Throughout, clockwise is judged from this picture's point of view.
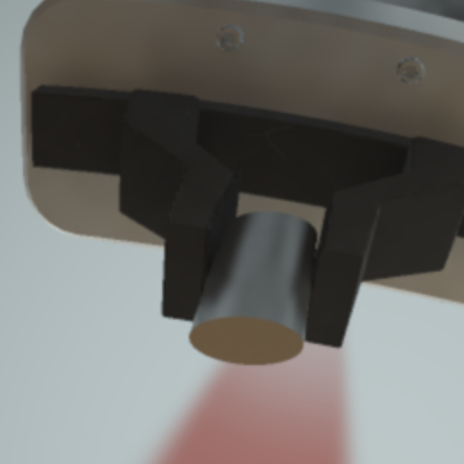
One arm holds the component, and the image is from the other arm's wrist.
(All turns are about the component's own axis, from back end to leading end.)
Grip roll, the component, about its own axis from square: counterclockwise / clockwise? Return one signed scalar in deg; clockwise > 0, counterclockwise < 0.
-6.5
